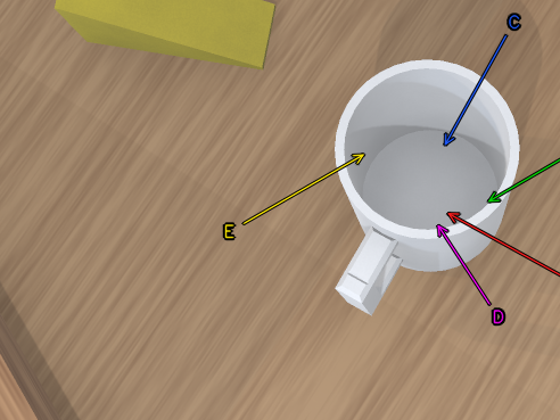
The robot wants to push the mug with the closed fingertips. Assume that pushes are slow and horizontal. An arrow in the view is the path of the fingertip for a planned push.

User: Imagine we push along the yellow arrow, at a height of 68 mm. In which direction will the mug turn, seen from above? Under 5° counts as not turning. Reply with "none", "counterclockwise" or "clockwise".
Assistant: clockwise
